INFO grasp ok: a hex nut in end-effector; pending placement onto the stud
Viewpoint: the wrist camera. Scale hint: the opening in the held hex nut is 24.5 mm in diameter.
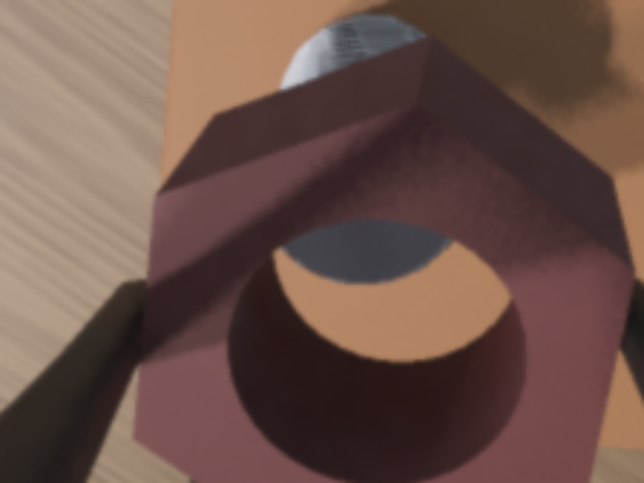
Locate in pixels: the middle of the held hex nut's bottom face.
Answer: (398,249)
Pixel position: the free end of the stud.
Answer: (363,188)
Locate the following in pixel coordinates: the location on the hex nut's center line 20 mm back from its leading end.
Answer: (377,355)
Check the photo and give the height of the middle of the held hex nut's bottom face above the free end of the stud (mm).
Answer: 12.6 mm
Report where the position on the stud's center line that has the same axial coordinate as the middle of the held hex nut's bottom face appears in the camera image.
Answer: (360,230)
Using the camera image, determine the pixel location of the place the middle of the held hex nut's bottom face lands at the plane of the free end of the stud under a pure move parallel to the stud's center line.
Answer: (397,205)
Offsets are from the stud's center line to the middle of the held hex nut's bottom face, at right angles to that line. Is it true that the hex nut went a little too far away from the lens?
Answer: Yes
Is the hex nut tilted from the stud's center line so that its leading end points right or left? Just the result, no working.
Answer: right
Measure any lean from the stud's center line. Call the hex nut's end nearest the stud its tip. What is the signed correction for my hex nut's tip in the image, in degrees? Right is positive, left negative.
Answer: -5.2°
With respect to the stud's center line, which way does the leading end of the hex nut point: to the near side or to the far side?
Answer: near side
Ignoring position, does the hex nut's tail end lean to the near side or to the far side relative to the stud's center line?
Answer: far side
